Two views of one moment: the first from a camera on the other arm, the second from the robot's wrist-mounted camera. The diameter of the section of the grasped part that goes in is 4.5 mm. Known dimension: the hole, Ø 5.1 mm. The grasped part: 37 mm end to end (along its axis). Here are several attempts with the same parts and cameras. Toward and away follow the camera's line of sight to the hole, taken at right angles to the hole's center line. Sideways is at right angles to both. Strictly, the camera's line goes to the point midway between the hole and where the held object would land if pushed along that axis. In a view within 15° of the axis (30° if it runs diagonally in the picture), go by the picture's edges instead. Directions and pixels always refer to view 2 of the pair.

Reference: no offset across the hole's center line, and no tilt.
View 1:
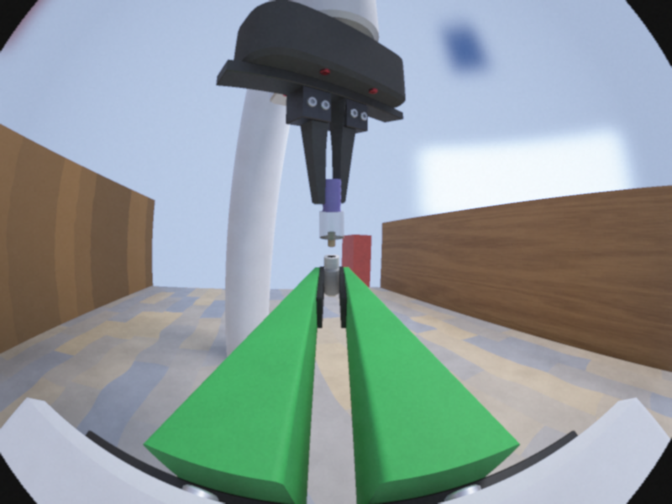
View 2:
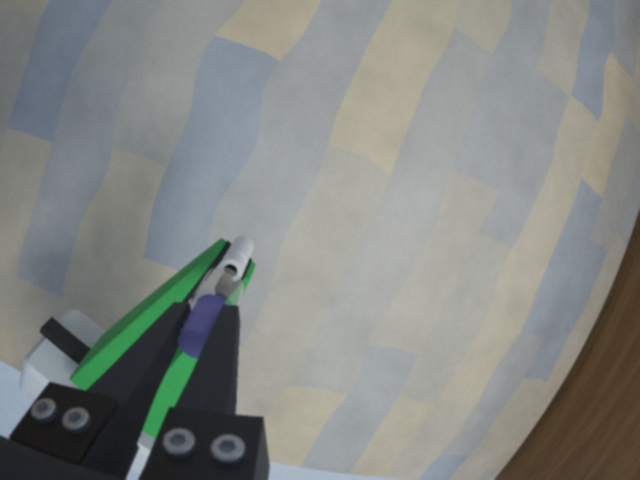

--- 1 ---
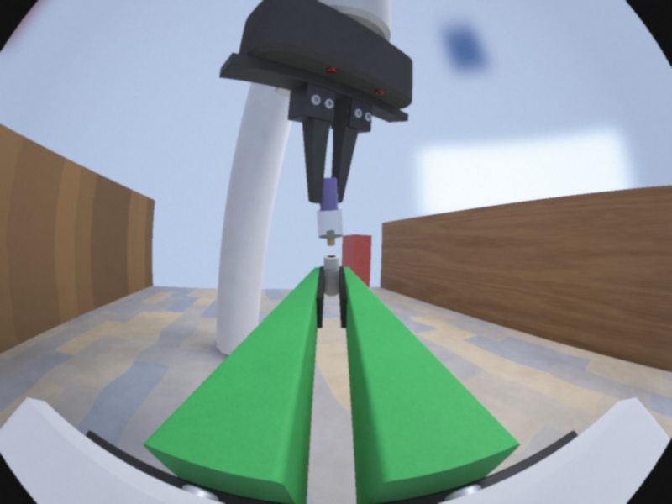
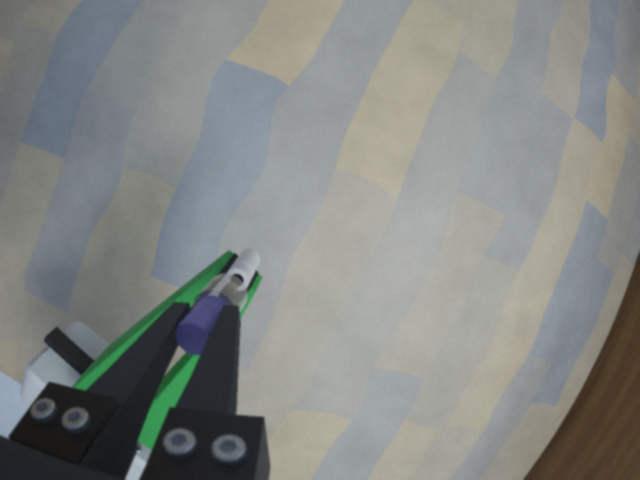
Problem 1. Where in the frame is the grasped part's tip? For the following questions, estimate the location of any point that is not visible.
[232, 287]
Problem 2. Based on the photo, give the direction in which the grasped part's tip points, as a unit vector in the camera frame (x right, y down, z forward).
[0.08, -0.24, 0.97]

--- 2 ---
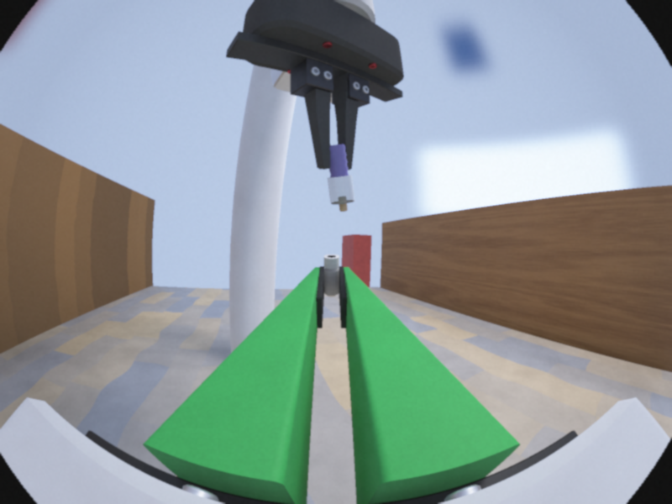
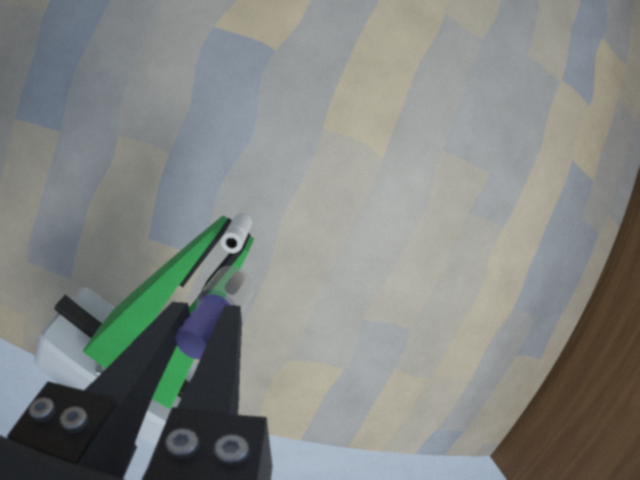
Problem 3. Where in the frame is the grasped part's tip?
[239, 276]
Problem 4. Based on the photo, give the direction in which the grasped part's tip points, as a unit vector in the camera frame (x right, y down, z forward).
[0.18, -0.40, 0.90]

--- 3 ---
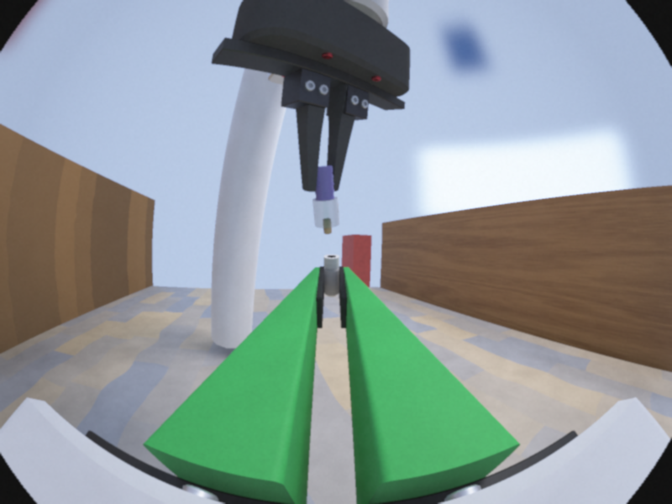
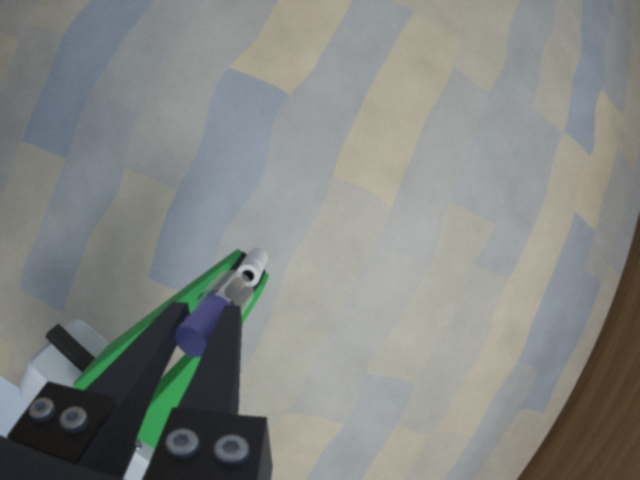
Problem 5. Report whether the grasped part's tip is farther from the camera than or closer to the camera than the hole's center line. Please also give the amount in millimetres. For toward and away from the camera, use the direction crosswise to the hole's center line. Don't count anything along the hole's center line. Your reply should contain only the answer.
Closer, 2.2 mm
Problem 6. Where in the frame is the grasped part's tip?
[239, 282]
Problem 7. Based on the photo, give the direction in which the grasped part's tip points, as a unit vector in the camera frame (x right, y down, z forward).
[0.17, -0.32, 0.93]

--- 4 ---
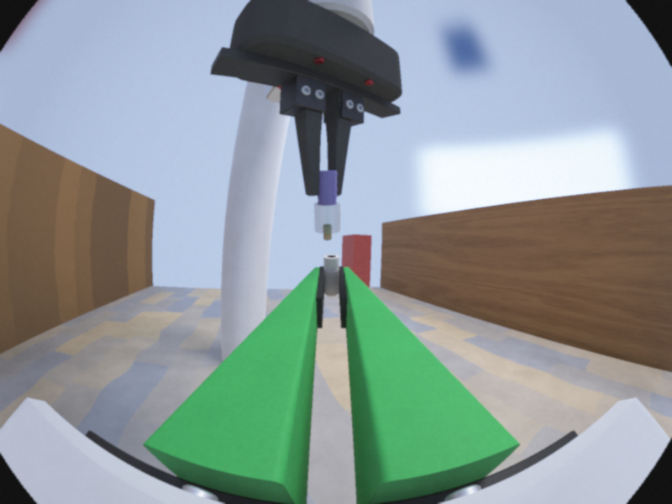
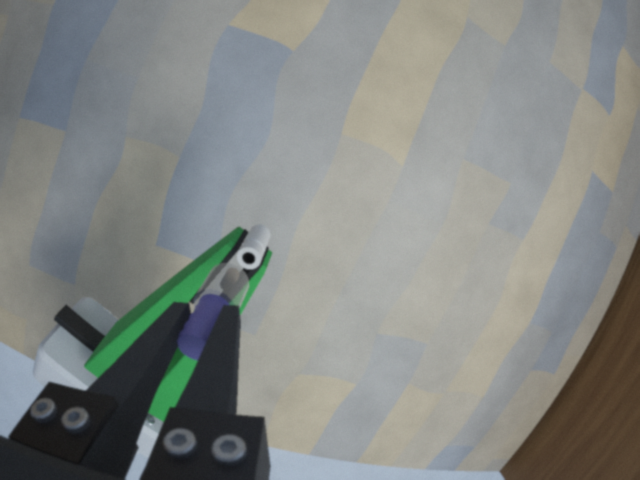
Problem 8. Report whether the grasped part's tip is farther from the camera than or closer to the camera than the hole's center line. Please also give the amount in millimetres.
Farther, 1.6 mm
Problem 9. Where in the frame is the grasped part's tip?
[233, 272]
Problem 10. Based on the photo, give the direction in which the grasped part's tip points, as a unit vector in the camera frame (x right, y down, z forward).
[0.11, -0.46, 0.88]
